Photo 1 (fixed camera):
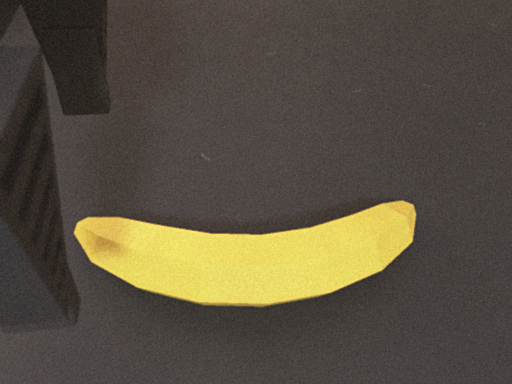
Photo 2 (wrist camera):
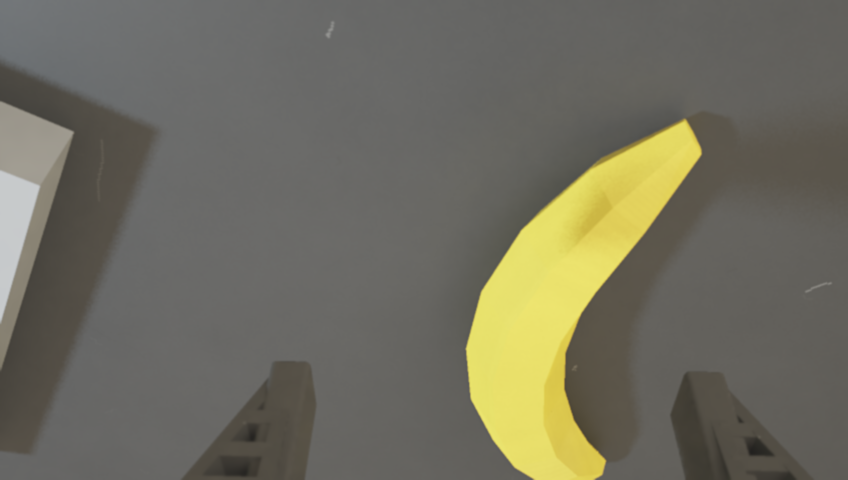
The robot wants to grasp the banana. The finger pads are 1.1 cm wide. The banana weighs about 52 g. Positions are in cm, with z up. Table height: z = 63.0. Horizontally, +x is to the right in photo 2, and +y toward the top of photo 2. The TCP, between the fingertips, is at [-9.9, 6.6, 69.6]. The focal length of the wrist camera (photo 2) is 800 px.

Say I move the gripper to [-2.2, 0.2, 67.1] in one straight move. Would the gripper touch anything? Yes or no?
No
